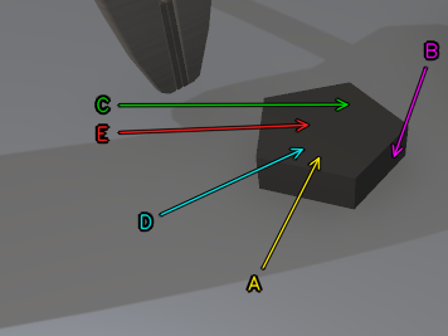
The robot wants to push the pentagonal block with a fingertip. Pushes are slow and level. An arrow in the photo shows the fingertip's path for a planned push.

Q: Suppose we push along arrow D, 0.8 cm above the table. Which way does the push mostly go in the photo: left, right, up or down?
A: right

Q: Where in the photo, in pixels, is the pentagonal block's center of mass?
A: (327, 141)

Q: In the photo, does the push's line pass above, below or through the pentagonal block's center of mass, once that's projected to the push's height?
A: Through it

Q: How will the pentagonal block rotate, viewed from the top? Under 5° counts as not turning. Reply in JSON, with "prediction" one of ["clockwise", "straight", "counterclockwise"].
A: {"prediction": "straight"}
